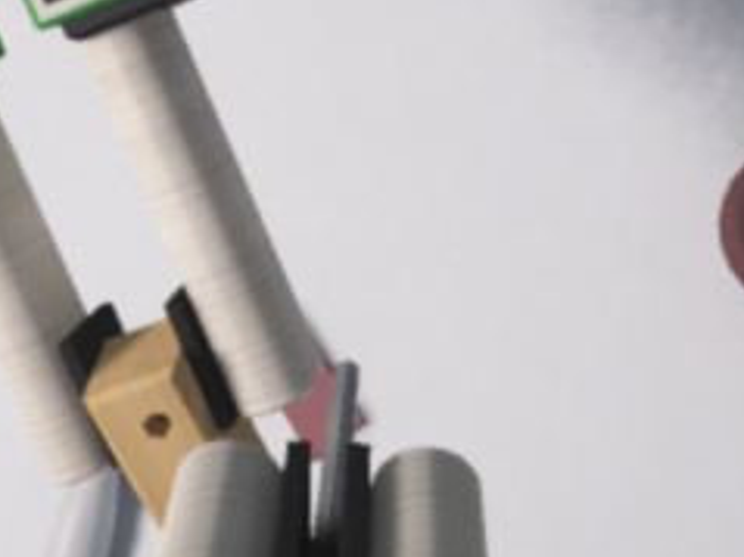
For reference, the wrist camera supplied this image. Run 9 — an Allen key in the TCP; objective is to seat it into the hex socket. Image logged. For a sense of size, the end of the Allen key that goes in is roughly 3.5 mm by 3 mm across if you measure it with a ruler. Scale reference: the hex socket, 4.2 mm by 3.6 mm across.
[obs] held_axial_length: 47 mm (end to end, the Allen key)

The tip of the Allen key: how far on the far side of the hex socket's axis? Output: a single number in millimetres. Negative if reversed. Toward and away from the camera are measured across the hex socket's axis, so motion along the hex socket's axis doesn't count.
-16
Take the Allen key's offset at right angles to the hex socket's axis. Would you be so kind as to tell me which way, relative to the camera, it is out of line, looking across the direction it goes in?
Toward the camera
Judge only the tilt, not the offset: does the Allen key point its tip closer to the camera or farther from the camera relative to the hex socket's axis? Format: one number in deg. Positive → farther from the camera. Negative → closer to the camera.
2
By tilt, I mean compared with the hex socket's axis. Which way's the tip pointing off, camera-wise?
Away from the camera.
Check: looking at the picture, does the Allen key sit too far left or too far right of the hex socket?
Too far right
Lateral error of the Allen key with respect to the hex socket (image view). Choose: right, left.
Right
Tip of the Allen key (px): (347, 370)
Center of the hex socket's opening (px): (158, 426)
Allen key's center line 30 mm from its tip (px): (330, 518)
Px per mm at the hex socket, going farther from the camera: 6.5
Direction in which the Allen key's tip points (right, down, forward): [0.06, -0.33, 0.94]
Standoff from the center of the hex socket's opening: 5 mm
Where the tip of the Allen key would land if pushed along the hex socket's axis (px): (349, 349)
